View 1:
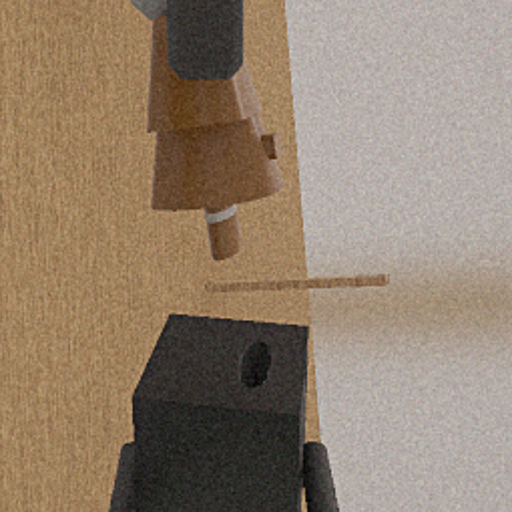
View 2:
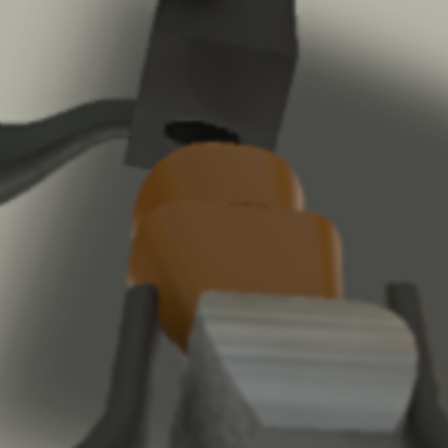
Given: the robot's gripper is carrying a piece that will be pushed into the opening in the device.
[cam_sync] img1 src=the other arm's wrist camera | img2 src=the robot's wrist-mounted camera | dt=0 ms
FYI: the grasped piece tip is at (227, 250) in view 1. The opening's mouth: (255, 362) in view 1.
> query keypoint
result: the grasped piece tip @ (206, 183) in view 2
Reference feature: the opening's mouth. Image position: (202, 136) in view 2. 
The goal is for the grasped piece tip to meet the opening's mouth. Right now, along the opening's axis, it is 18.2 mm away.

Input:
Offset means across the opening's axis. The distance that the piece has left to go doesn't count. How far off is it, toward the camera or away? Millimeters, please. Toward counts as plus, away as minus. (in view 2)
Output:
+4 mm
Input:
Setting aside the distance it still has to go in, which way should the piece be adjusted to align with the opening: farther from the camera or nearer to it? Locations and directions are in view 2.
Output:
Farther
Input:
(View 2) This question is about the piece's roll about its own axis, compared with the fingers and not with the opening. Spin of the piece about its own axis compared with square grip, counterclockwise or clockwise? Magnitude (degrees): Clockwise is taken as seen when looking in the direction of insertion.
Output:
clockwise, 13°
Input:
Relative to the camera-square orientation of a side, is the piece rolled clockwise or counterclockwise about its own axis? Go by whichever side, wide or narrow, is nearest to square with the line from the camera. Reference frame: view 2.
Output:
clockwise
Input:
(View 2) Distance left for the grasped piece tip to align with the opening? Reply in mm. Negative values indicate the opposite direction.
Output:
1
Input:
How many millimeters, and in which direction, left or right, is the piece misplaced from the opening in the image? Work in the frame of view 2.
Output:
1 mm, right
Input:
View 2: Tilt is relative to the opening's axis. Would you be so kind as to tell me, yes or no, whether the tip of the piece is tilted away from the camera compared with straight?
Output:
Yes
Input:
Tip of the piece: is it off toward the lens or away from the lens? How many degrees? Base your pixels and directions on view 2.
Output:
Away from the lens, 9°
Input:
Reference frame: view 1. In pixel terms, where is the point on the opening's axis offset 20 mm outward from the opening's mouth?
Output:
(257, 244)
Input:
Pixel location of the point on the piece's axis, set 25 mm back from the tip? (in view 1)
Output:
(203, 85)
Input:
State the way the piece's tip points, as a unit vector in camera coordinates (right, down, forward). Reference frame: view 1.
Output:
[0.14, 0.99, 0.06]
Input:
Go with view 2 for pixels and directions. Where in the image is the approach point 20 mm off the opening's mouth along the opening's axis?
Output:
(193, 218)
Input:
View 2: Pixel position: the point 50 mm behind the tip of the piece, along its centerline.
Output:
(303, 440)
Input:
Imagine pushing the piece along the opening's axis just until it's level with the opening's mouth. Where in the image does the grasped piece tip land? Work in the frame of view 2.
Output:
(213, 111)
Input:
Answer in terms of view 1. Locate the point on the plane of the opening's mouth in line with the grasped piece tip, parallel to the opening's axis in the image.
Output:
(227, 356)
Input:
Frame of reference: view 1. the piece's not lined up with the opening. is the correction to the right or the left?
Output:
to the right
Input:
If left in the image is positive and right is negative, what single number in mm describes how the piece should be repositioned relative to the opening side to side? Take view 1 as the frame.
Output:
-4 mm
